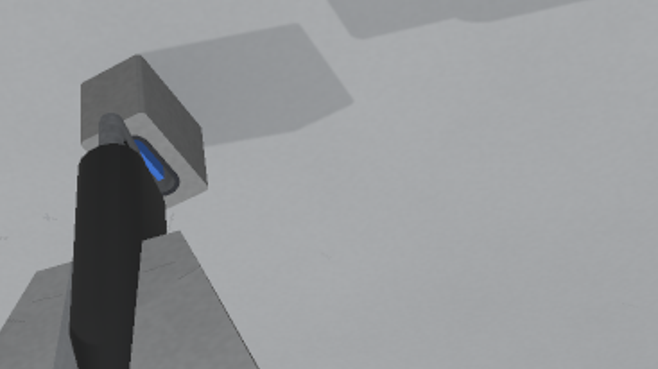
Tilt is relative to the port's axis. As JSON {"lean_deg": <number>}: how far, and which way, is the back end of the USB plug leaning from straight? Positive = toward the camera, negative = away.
{"lean_deg": 5}
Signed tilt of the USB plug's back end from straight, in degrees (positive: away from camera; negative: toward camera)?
-5°
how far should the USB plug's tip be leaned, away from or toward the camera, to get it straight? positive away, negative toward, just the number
-5°
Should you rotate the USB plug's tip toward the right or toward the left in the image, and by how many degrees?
Toward the left, 2°
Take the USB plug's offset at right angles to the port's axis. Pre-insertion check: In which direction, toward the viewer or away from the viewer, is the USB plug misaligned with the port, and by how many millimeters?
Toward the viewer, 8 mm
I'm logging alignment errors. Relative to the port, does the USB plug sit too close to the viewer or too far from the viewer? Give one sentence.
It sits too close to the viewer.
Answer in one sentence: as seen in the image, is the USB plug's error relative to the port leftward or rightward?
Its error is leftward.
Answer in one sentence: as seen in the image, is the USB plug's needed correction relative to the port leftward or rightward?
Its needed correction is rightward.
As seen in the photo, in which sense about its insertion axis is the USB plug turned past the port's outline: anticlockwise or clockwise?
clockwise
